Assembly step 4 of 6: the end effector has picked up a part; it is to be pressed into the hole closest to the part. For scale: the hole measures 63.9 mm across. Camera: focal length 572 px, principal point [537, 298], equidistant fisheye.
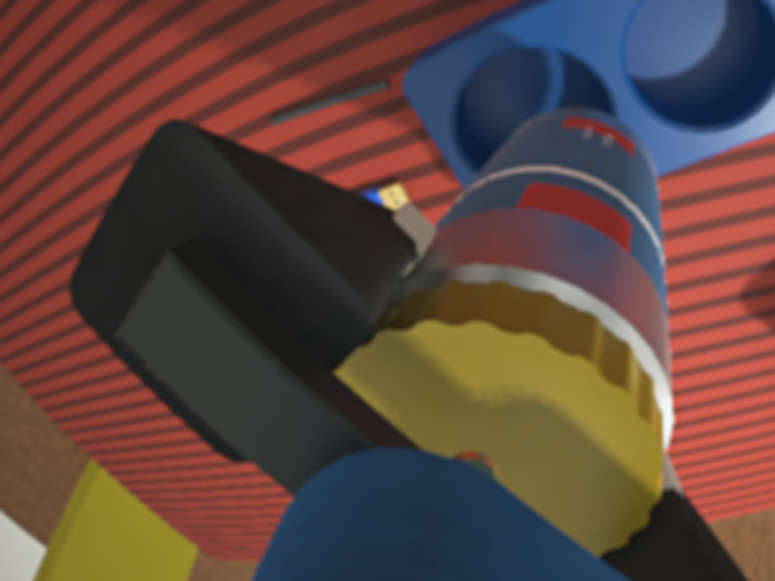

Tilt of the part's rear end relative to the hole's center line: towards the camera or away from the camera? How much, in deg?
9° towards

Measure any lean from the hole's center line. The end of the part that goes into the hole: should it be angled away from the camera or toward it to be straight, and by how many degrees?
Toward the camera, 9°

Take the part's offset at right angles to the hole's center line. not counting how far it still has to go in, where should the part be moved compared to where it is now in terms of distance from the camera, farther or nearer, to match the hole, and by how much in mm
nearer, 18 mm

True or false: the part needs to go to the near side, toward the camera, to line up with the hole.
True
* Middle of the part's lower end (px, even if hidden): [576, 186]
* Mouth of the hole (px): [533, 125]
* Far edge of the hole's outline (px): [536, 194]
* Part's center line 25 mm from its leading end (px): [568, 209]
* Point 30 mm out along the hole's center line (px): [531, 156]
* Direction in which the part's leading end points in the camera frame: [0.16, -0.49, 0.85]
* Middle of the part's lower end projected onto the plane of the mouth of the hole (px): [574, 164]
